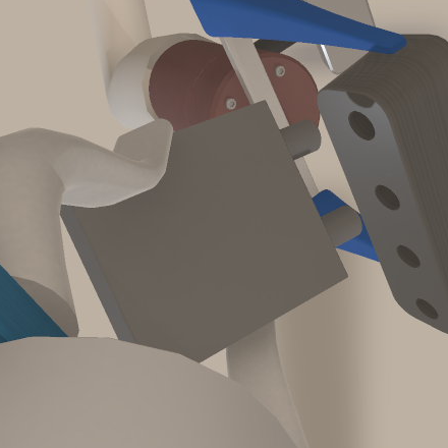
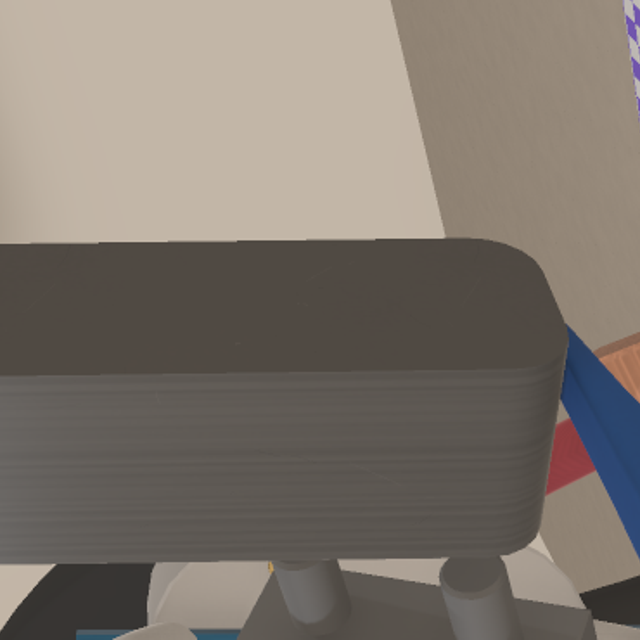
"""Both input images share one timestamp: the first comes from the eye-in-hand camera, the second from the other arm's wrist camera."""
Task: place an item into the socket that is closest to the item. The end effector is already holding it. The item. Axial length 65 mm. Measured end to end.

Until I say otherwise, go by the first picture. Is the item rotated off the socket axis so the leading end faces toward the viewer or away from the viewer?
away
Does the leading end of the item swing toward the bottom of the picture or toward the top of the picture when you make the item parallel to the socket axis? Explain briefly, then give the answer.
Leading end at (331, 177)
50 mm back along its center line: (162, 255)
If it were straight, that would be at (185, 303)
The difference has a component of 49.1 px toward the top of the picture
At about 4.38 px/mm, that's 49.1 / 4.38 = 11.2 mm
Its back end leans asin(11.2 / 50) = 13° that way, so its leading end points toward the bottom of the picture
Answer: up
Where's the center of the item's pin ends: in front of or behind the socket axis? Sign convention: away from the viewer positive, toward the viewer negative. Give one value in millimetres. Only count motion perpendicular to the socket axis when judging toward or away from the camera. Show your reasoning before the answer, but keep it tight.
The first picture: leading end at (331, 177), socket at (374, 163)
The second picture: leading end at (382, 556), socket at (344, 471)
Let g be the gap along the axis, d the offset away from the first picture's camera, and s the offset downward in the first picture
s ≈ -4.8 mm
In the first picture it looks 10.4 mm out along the axis: 0.86 g + 0.51 d + 0.01 s = 10.4
In the second picture it looks 5.6 mm across the axis (right is positive): -0.47 d - 0.88 s = 5.6
Solving: g = 13.9 mm, d = -2.9 mm
Answer: -2.9
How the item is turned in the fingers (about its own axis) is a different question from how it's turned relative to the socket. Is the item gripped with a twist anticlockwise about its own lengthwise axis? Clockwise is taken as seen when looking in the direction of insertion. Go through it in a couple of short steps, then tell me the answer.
Across its leading end, its midline runs from (305, 120) to (358, 234)
Square in the fingers, that would run from (323, 116) to (339, 232)
So it's rolled about 29° anticlockwise
Answer: yes
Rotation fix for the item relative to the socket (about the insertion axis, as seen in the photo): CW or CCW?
CW
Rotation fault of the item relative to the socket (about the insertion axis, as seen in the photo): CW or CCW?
CCW
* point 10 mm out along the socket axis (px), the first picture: (350, 185)
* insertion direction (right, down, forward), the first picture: [0.73, -0.61, 0.30]
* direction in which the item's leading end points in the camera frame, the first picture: [0.81, -0.38, 0.44]
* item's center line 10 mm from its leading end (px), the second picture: (398, 610)
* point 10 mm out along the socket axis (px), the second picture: (340, 531)
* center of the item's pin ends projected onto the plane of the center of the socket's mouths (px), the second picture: (389, 473)
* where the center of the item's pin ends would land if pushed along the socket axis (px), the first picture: (367, 146)
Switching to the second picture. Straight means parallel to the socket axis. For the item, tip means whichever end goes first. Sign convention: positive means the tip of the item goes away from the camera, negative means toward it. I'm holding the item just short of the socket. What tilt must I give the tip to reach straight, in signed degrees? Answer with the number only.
3
